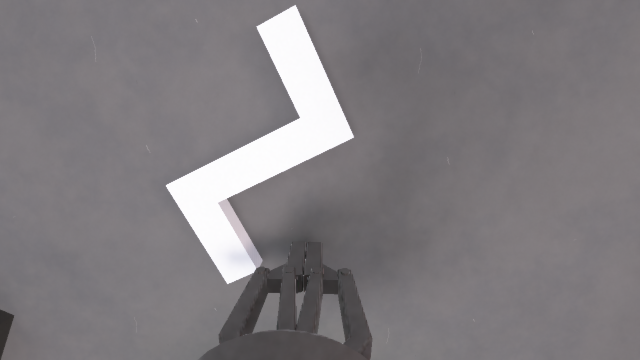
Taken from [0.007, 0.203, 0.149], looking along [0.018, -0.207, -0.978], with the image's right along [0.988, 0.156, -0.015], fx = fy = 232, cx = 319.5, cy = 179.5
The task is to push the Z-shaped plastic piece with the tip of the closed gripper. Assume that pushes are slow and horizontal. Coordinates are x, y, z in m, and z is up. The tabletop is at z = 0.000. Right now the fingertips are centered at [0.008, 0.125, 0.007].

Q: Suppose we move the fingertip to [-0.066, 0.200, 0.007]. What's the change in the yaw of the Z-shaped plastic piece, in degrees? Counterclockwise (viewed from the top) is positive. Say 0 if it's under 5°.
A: -30

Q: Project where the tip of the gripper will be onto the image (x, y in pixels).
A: [201, 115]

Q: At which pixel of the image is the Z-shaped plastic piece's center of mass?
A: [260, 160]

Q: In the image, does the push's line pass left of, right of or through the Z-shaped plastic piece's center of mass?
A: Left of it
